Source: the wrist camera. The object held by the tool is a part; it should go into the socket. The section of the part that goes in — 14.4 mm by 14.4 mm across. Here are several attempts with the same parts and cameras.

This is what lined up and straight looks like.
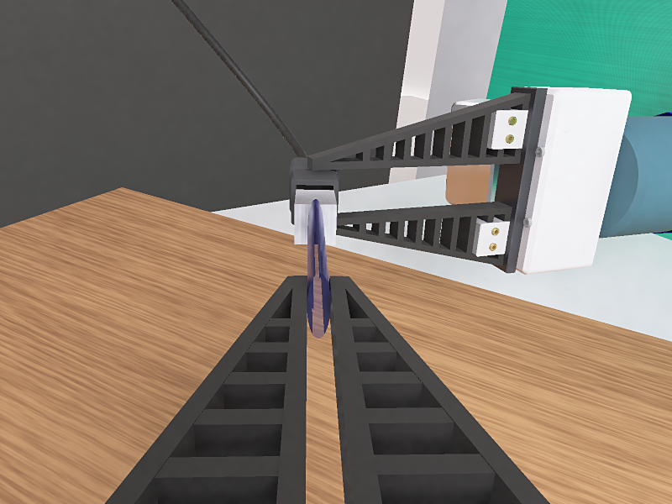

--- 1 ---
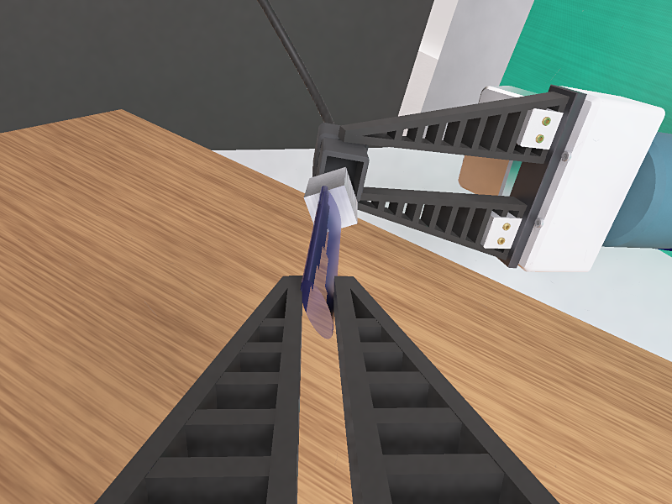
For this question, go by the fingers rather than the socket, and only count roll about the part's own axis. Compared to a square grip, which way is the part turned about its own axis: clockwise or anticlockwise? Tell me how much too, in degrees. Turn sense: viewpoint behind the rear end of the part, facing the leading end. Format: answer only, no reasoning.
20° anticlockwise
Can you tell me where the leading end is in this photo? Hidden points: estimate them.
(333, 189)
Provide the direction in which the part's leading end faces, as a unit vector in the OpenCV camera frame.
[0.05, -0.45, 0.89]

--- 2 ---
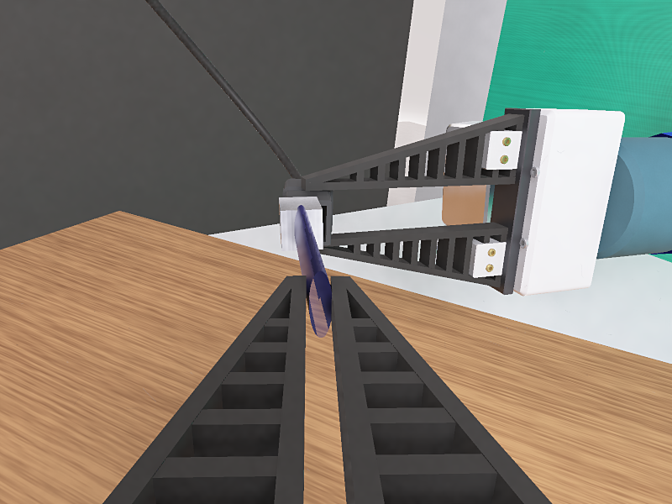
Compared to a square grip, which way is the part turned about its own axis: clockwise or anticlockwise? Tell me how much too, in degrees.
2° anticlockwise
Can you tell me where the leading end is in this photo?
(298, 215)
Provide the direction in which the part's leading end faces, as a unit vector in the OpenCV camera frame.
[-0.13, -0.33, 0.94]

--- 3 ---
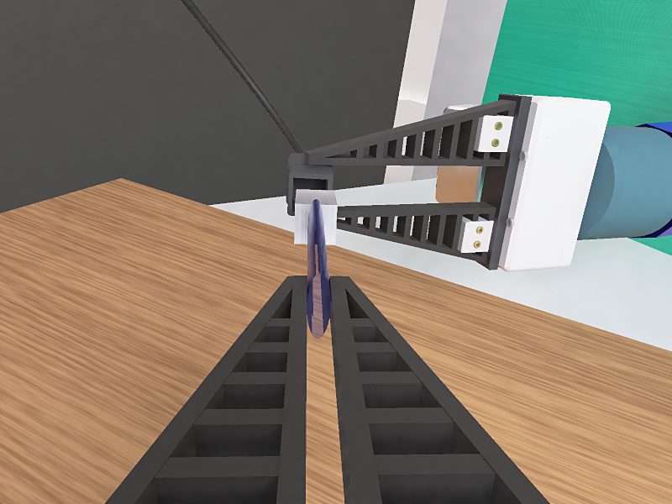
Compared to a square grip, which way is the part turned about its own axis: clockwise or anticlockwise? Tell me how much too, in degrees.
1° clockwise
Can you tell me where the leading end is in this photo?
(314, 207)
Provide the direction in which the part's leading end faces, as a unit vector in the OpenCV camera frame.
[-0.04, -0.37, 0.93]

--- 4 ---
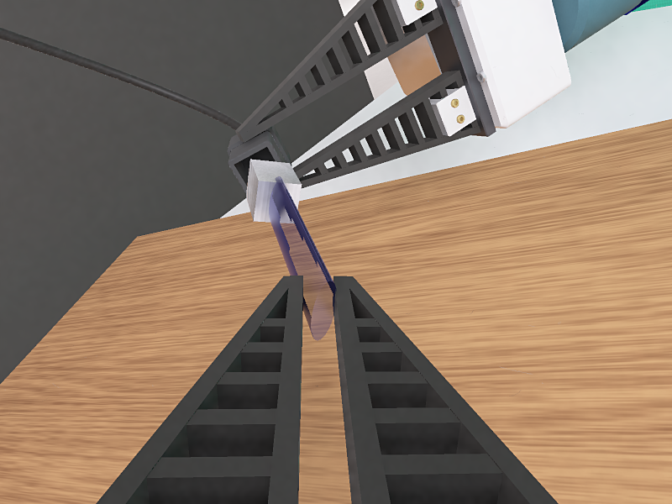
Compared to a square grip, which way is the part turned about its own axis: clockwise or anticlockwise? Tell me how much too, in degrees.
9° clockwise
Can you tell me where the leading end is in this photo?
(267, 179)
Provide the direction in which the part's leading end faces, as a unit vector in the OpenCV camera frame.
[-0.26, -0.50, 0.83]

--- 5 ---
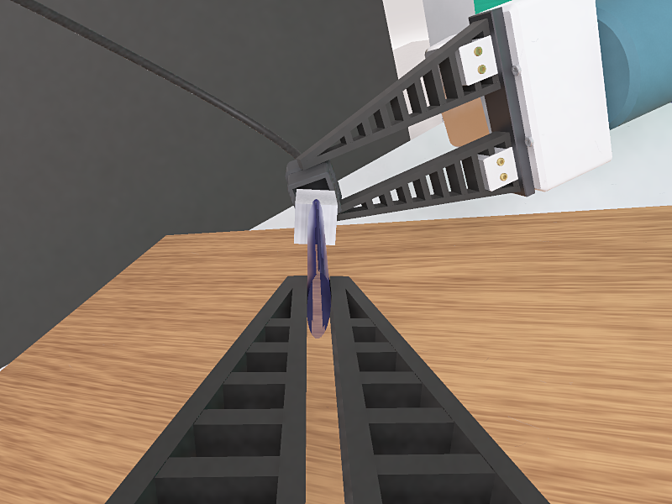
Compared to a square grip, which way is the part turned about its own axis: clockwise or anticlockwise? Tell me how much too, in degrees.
2° clockwise
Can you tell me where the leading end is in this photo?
(314, 207)
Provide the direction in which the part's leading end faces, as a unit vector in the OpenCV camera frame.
[-0.04, -0.37, 0.93]

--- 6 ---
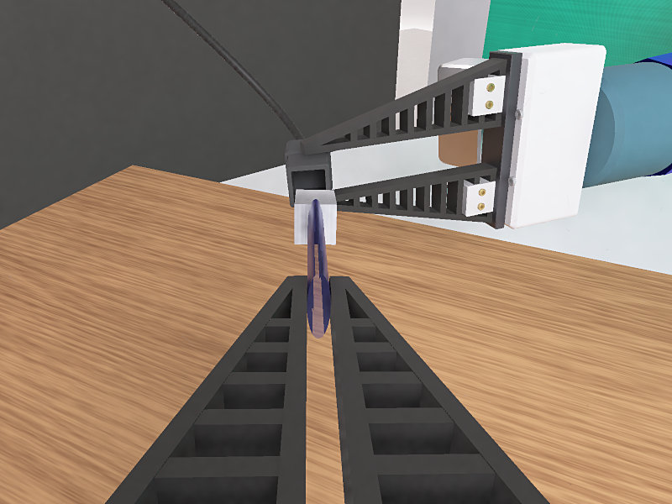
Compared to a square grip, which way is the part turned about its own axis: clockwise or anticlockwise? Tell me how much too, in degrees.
0°
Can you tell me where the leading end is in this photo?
(314, 207)
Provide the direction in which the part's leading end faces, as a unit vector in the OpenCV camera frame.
[-0.04, -0.37, 0.93]

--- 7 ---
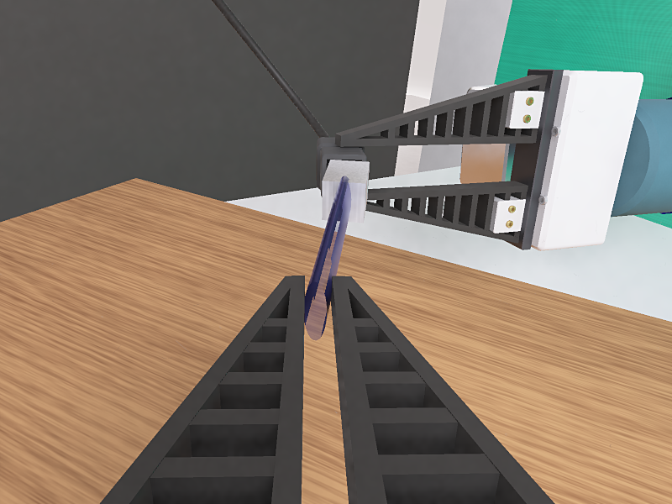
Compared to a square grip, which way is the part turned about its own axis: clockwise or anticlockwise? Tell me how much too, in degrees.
1° anticlockwise
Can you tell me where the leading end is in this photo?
(349, 178)
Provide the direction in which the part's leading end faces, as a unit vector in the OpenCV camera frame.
[0.12, -0.50, 0.86]
